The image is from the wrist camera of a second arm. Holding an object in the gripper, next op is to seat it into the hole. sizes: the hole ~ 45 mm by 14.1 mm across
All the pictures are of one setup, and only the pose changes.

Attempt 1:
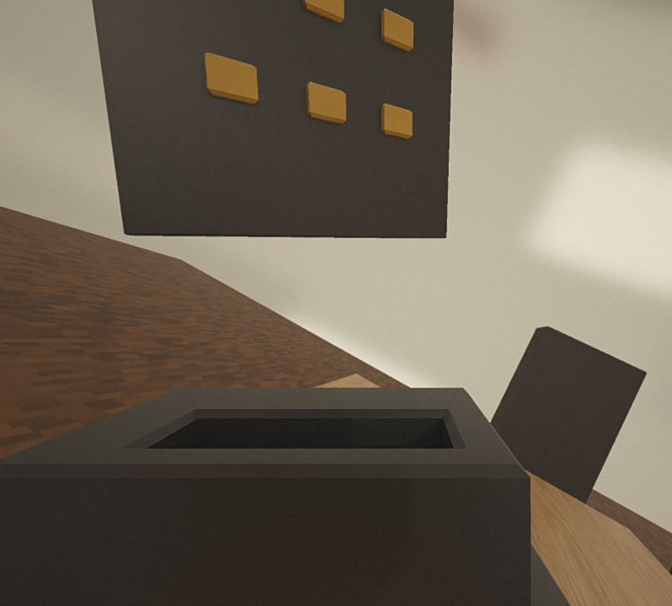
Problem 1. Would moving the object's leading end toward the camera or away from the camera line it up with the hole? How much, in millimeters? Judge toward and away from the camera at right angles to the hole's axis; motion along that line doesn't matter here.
2.9 mm away
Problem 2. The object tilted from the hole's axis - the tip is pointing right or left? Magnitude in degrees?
2.4 degrees right
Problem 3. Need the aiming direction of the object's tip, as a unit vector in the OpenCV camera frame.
[-0.01, 0.98, 0.17]

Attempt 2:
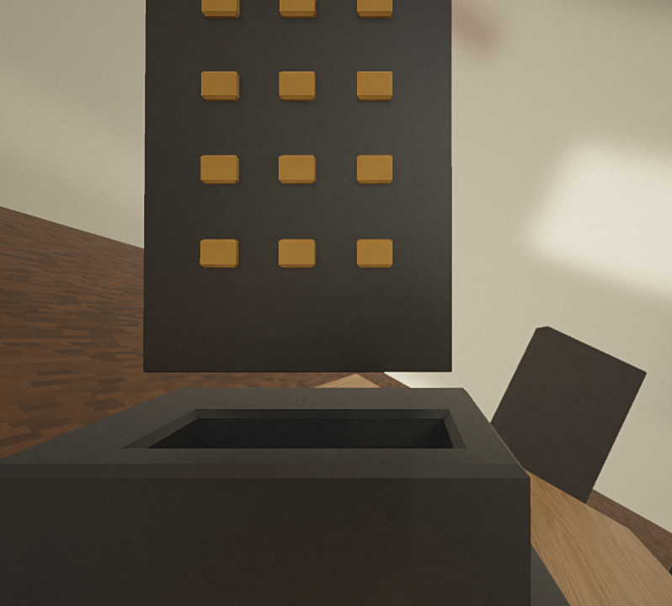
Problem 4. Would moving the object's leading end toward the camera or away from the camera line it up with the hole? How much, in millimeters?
0.0 mm
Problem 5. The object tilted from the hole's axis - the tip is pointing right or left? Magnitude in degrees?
0.0 degrees
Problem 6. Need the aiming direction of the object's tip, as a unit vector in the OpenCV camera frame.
[0.00, 1.00, -0.01]

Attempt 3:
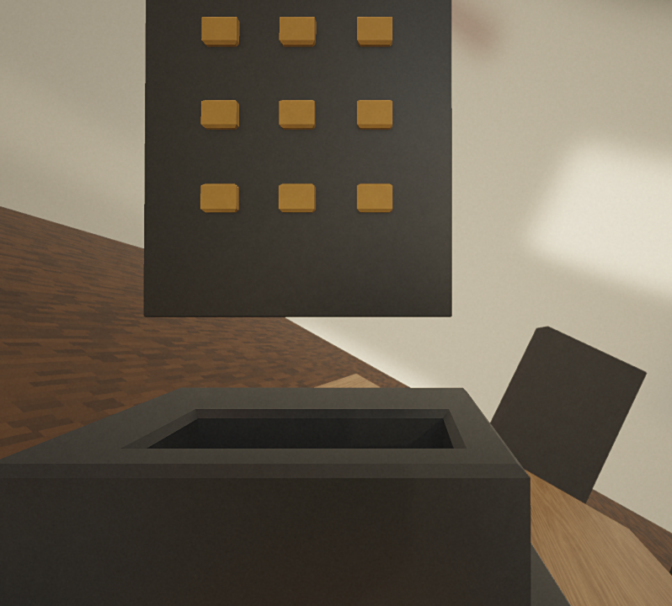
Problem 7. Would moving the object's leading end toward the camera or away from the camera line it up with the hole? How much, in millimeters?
0.0 mm
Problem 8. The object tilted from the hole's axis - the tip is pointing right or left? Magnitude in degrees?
0.0 degrees
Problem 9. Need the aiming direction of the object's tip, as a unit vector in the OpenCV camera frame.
[0.00, 1.00, -0.01]
